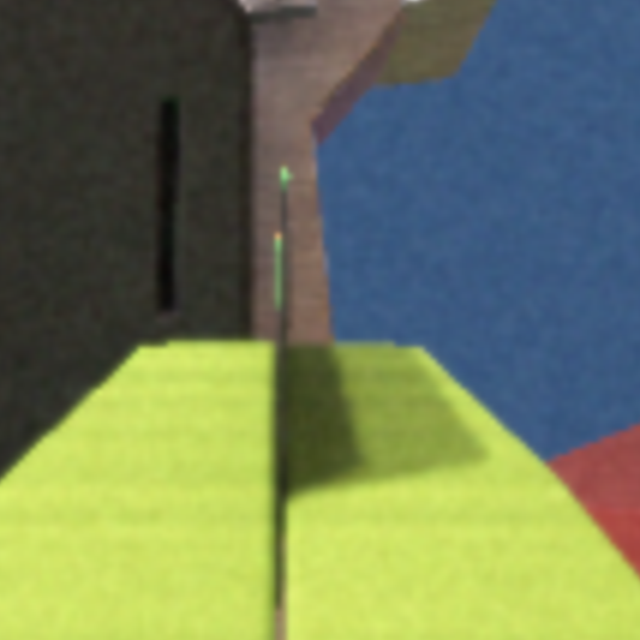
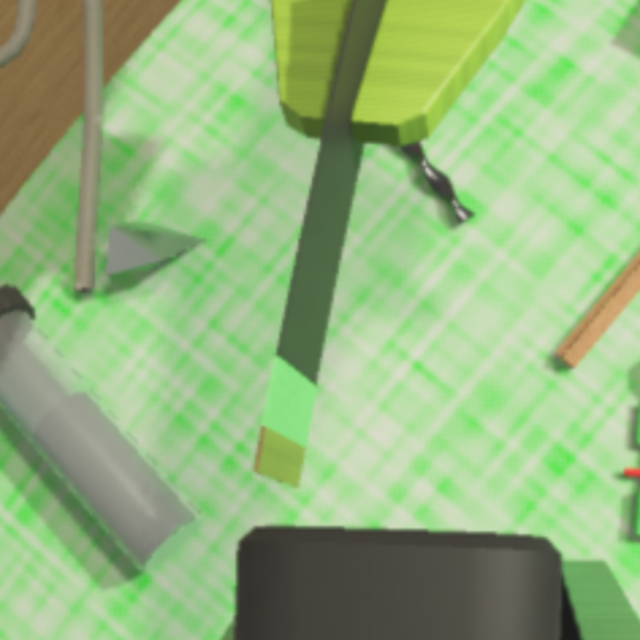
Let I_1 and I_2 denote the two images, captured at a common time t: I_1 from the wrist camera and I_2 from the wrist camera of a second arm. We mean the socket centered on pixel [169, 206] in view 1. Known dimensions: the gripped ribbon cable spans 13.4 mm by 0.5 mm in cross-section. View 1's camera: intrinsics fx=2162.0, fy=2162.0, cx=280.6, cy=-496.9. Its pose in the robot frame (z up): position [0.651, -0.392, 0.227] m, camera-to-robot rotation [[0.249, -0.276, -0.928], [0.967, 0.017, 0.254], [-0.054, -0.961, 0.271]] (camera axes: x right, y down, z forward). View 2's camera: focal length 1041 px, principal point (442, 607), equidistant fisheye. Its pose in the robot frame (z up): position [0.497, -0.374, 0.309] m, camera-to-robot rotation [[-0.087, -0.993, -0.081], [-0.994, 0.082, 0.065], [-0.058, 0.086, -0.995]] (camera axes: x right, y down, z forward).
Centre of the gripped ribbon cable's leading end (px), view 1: (282, 267)
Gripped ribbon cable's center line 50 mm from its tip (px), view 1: (282, 418)
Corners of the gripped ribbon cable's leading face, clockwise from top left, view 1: (281, 165), (288, 165), (283, 371), (276, 371)
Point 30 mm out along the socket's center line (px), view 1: (212, 258)
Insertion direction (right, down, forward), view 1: [-0.13, 0.22, 0.97]
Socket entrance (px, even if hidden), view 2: (345, 535)
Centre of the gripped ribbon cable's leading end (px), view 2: (277, 480)
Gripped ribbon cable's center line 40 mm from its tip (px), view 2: (358, 79)
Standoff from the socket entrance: 5 mm
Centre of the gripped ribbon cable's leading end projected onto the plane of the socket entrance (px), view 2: (274, 534)
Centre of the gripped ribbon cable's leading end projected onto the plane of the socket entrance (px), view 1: (273, 258)
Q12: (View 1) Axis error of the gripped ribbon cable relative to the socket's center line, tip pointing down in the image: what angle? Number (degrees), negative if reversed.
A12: 0
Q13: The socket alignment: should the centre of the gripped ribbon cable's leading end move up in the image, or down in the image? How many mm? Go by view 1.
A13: Up, 4 mm
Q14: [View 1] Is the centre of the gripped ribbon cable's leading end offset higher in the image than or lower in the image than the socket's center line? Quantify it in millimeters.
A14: Lower, 4 mm
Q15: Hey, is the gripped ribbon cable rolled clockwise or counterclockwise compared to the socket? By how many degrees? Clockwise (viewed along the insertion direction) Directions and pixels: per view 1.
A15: Clockwise, 1°
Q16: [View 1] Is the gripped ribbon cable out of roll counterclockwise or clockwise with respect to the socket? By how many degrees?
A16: Clockwise, 1°
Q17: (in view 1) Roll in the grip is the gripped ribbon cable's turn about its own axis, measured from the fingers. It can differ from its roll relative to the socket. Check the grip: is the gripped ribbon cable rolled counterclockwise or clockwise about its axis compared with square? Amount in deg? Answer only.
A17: Clockwise, 1°
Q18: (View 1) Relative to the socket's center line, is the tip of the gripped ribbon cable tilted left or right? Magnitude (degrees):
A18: Right, 7°
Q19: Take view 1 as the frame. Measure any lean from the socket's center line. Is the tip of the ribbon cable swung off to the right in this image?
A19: Yes.
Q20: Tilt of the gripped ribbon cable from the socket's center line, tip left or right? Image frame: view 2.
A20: Left
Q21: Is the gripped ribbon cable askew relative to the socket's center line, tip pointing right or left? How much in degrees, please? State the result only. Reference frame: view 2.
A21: Left, 7°
